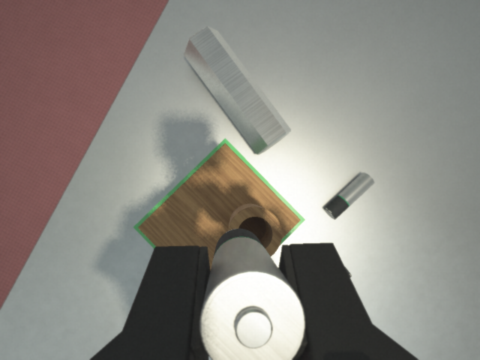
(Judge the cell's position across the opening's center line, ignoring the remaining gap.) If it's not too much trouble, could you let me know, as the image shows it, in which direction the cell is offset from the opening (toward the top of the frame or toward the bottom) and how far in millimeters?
Toward the bottom of the frame, 0.8 mm
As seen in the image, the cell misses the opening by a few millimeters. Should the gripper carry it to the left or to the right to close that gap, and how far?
To the right, 7.3 mm
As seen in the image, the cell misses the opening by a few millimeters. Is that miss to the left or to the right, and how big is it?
To the left, 7.3 mm
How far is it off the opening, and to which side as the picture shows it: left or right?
7.3 mm to the left
